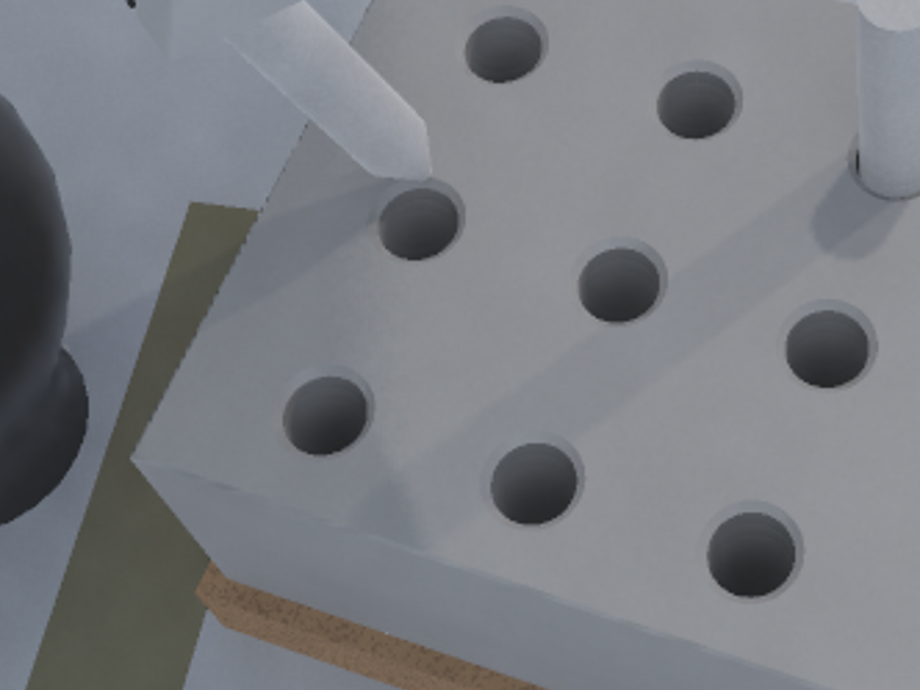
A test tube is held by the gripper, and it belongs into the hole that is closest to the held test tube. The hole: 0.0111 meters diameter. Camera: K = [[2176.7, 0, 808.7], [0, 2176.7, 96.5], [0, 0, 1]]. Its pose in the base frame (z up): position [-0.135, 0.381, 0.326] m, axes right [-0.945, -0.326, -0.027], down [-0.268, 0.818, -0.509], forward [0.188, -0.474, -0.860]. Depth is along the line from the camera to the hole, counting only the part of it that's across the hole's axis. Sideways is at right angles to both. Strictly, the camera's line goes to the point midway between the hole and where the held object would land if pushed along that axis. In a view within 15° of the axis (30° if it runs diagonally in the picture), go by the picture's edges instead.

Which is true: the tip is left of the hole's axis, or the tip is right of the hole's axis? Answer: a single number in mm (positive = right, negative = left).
3.1
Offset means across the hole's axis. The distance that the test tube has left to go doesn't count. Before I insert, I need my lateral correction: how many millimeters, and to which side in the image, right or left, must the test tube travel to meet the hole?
3.1 mm, left
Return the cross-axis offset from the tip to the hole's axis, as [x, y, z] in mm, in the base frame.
[-1.9, 6.8, 0.0]
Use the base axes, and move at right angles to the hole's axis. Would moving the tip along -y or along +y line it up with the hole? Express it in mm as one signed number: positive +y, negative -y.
6.8
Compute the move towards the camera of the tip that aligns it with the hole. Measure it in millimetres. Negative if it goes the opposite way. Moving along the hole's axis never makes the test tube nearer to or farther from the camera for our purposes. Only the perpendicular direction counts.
6.3
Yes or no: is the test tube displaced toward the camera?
No
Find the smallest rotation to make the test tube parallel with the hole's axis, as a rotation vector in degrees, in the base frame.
[6, -15, 0]
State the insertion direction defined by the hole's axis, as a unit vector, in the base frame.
[0.00, 0.00, -1.00]
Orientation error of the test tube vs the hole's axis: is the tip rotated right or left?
right
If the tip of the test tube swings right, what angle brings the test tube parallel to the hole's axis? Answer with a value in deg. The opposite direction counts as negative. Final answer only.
-15
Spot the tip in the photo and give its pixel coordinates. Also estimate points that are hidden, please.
(423, 172)
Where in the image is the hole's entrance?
(416, 220)
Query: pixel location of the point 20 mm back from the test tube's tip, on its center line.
(353, 105)
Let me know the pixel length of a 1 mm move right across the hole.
7.5
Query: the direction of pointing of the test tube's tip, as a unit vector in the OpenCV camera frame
[0.31, 0.47, 0.83]
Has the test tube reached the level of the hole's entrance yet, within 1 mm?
yes
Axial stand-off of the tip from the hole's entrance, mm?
0.5 mm
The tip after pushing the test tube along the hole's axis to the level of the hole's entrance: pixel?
(424, 174)
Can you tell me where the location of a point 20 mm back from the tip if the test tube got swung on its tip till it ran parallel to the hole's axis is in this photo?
(395, 98)
